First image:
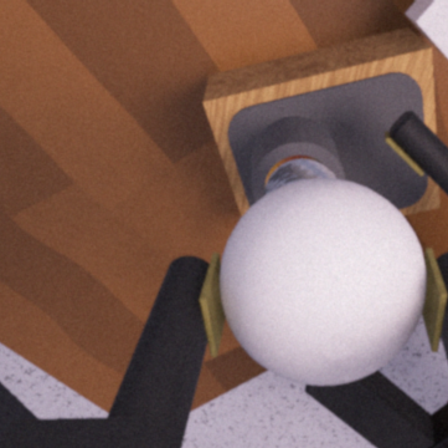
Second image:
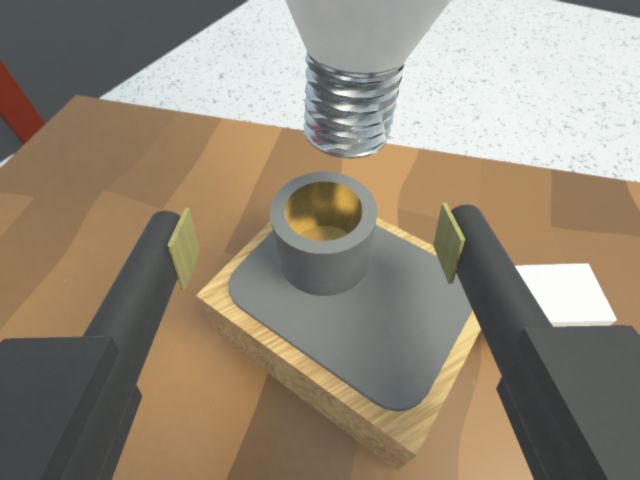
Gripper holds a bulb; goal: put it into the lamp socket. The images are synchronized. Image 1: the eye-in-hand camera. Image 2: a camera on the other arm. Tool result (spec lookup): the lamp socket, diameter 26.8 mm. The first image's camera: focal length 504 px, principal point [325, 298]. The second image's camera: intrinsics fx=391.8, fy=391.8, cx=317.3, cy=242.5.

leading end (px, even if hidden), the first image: [301, 193]
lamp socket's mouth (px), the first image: [299, 188]
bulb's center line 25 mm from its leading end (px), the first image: [309, 226]
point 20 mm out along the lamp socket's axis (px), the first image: [303, 212]
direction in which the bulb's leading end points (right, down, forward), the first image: [-0.13, -0.56, 0.82]
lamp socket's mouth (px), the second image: [323, 209]
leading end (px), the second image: [346, 133]
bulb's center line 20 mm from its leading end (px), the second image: [354, 68]
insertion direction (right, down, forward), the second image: [0.02, 0.58, 0.81]
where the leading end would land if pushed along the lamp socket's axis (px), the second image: [343, 192]
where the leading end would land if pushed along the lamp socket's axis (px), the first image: [296, 162]

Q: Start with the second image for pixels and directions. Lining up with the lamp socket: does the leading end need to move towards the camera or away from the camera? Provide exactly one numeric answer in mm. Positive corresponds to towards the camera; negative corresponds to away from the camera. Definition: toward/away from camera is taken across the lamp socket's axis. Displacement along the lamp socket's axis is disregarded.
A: 8.1

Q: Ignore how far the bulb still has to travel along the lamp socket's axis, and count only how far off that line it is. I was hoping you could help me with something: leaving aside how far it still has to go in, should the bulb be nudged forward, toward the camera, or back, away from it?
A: forward

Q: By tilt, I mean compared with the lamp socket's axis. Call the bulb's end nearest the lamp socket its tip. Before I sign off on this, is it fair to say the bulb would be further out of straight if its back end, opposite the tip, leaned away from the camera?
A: Yes

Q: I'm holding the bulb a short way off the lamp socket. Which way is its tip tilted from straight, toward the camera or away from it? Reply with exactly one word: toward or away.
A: toward

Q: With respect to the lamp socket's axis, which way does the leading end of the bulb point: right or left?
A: left

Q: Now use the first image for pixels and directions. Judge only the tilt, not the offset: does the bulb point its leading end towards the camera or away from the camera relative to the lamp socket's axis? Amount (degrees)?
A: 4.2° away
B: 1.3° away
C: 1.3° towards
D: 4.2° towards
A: A

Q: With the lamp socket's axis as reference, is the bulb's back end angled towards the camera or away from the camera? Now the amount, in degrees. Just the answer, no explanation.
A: 4.2° towards
